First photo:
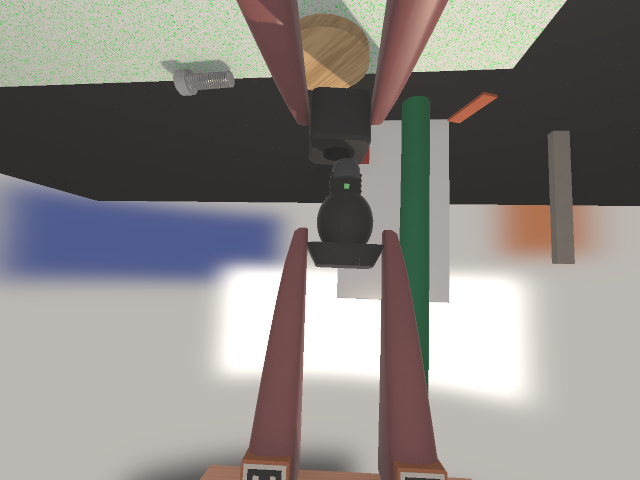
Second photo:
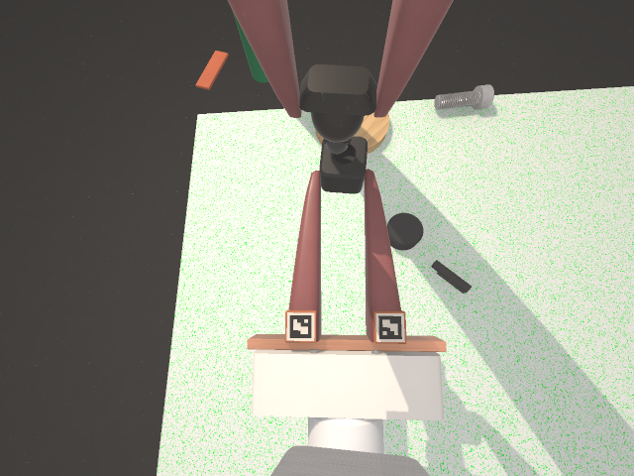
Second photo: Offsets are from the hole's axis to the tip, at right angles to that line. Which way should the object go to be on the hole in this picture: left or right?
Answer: right

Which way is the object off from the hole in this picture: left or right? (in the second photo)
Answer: left

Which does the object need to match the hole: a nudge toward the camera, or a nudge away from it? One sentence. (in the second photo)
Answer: It needs a nudge toward the camera.

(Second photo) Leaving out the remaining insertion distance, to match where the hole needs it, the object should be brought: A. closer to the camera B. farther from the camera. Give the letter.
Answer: A

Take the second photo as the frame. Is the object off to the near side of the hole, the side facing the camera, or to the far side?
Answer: far
